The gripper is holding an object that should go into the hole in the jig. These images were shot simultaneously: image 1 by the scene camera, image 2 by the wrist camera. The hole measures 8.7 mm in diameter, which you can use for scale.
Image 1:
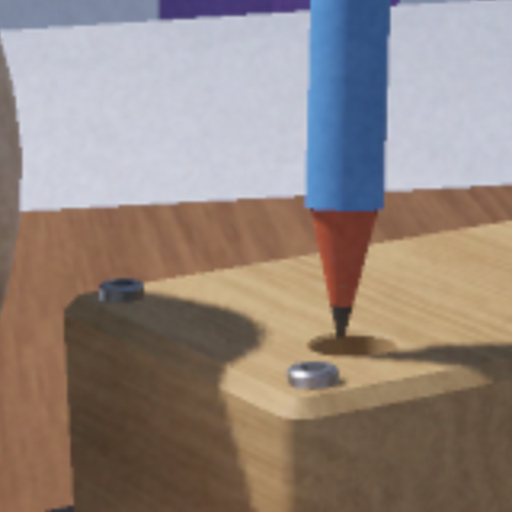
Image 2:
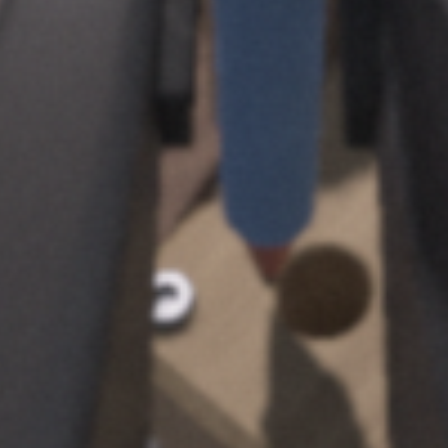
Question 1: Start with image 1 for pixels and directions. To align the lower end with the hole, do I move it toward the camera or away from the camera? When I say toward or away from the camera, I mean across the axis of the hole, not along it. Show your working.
Image 1: lower end at (340, 337), hole at (354, 343)
Image 2: lower end at (268, 284), hole at (323, 290)
Let g be the gap along the axis, d the offset away from image 1's camera, and s the offset to the right in image 1
s ≈ -1.3 mm
In image 1 it looks 0.6 mm out along the axis: 0.96 g + 0.27 d = 0.6
In image 2 it looks -4.4 mm across the axis (right is positive): 1.0 d + 0.09 s = -4.4
Solving: g = 1.8 mm, d = -4.3 mm
Answer: Away
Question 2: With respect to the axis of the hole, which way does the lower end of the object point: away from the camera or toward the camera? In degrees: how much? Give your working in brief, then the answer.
If it were straight, the object would be seen about 74° from end-on
It's seen about 83° from end-on
Its top leans 83 - 74 = 9° away from the camera, so its lower end points toward the camera
Answer: 9° toward
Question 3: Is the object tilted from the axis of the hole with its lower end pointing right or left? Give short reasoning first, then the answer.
Lower end at (340, 337)
20 mm back along its center line: (346, 130)
If it were straight, that would be at (336, 134)
The difference has a component of 9.9 px right
At about 10.46 px/mm, that's 9.9 / 10.46 = 0.9 mm
Its top leans asin(0.9 / 20) = 3° that way, so its lower end points left
Answer: Left
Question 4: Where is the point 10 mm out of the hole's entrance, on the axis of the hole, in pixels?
(352, 245)
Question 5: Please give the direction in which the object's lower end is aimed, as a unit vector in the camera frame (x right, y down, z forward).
[-0.02, 0.98, 0.19]
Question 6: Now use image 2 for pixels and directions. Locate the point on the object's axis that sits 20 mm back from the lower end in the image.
(268, 151)
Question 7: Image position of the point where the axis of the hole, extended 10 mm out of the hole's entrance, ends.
(307, 229)
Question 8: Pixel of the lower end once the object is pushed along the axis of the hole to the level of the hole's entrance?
(272, 295)
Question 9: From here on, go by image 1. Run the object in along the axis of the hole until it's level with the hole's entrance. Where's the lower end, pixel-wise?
(341, 356)
